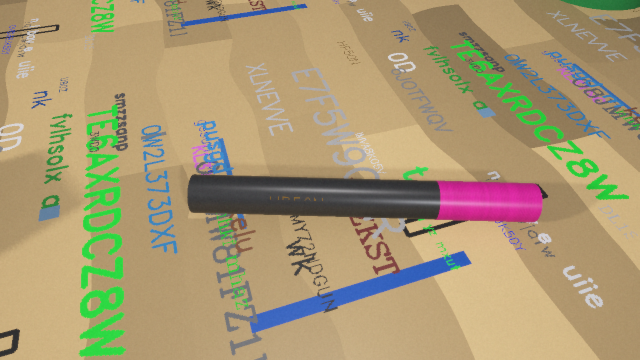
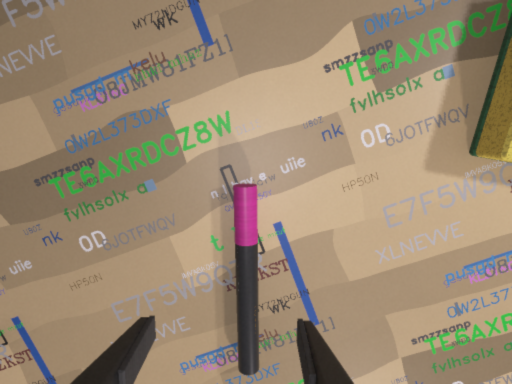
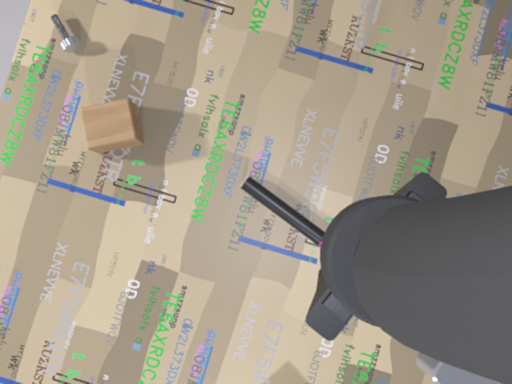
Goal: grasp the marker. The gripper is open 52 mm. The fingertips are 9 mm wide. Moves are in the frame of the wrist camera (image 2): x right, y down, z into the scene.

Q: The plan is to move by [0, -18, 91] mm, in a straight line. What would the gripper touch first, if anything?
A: Nothing
